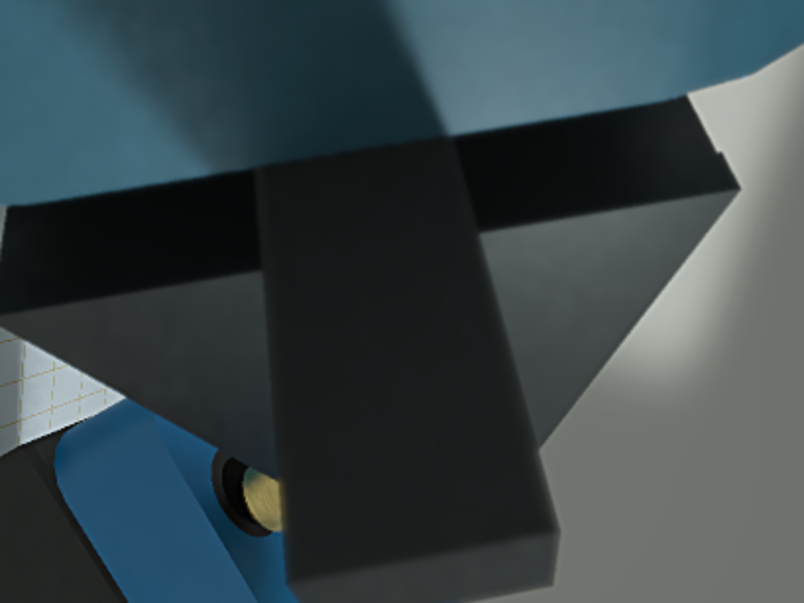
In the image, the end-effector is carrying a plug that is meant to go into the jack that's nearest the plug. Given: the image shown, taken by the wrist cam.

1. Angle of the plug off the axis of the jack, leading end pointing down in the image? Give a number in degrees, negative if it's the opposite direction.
0

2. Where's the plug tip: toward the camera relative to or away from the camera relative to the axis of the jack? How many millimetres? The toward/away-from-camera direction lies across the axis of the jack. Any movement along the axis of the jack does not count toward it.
2.5 mm toward

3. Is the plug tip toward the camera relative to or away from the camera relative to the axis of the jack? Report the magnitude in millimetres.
2.5 mm toward

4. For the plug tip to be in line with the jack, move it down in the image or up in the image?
Up

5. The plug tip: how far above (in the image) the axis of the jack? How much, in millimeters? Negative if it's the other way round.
-2.3

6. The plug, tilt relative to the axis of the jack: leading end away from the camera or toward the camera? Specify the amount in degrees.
0°

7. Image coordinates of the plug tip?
(260, 501)

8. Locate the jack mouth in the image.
(247, 490)

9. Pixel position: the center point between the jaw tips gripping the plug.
(416, 442)

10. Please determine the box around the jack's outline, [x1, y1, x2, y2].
[221, 456, 271, 524]

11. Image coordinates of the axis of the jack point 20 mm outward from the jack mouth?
(357, 437)

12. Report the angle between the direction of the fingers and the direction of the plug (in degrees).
64

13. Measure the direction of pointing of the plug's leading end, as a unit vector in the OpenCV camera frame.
[-0.86, 0.39, 0.33]

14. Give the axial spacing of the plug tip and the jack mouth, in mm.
2.8

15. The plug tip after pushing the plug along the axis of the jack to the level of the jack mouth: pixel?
(245, 508)
